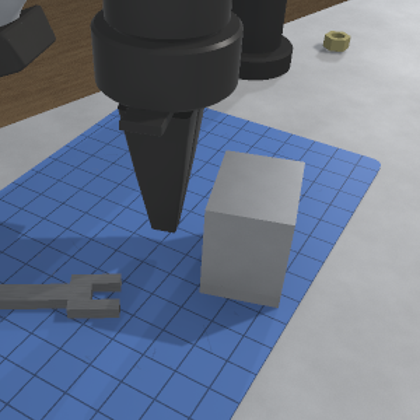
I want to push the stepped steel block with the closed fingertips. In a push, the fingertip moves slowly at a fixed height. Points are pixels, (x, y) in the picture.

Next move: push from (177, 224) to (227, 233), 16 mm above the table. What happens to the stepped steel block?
It slides along with almost no turn.

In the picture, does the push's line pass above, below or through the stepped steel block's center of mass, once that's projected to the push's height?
Through it

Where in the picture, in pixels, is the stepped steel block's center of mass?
(253, 222)
